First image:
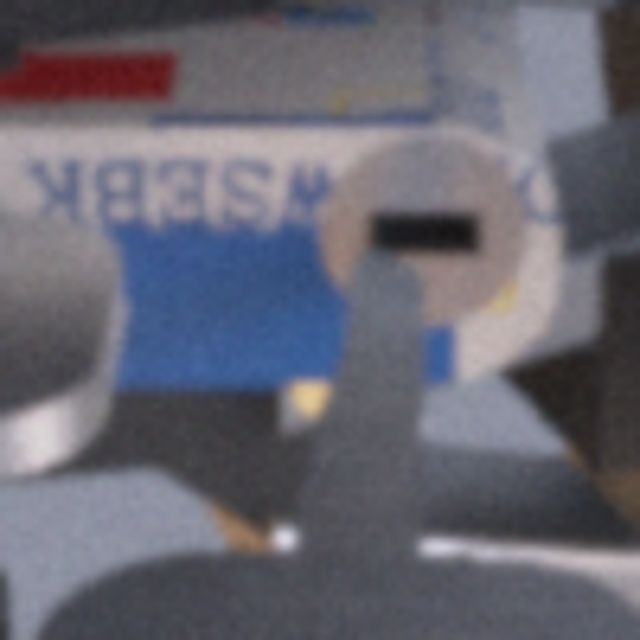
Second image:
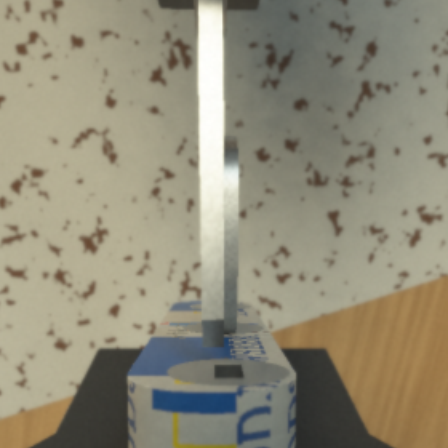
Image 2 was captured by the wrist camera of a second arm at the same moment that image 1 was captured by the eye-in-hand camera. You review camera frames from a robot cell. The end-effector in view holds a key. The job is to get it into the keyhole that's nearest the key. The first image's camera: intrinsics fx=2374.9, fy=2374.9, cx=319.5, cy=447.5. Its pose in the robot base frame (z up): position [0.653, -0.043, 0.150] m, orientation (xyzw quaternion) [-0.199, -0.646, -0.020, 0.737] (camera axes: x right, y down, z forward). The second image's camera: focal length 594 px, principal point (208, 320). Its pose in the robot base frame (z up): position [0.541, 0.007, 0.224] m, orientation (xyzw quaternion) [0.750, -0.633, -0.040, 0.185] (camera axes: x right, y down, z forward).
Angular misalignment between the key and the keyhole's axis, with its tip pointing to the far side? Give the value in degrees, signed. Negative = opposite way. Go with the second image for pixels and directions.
-2
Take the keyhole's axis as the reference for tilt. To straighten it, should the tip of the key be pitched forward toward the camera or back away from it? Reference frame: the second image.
The tip should be pitched back away from the camera.
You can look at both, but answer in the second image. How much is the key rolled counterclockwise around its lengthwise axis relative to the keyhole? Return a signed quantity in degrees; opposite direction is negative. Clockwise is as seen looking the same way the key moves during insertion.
0
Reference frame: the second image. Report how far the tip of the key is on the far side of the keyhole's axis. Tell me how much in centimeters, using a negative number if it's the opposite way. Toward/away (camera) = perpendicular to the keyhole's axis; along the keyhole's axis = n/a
0.30
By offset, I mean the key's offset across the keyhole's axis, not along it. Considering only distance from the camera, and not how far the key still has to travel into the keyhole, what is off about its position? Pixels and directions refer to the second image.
It is too far from the camera
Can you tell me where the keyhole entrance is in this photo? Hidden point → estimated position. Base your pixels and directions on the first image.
(424, 232)
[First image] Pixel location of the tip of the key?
(373, 271)
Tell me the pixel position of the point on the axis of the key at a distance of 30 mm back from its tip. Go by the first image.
(356, 540)
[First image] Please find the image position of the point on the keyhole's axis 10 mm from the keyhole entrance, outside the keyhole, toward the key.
(431, 305)
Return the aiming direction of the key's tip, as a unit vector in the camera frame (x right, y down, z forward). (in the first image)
[0.05, -0.48, 0.87]
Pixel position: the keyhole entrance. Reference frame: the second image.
(228, 371)
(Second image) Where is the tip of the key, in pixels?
(213, 345)
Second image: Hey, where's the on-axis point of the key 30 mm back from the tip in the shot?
(210, 46)
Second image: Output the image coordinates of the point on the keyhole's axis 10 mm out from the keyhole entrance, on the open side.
(228, 270)
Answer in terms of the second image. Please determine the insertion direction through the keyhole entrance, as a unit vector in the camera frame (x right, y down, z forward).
[0.00, 0.99, 0.13]
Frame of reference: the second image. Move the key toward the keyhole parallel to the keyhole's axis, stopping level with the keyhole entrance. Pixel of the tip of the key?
(213, 365)
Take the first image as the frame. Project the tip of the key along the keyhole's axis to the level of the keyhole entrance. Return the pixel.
(373, 257)
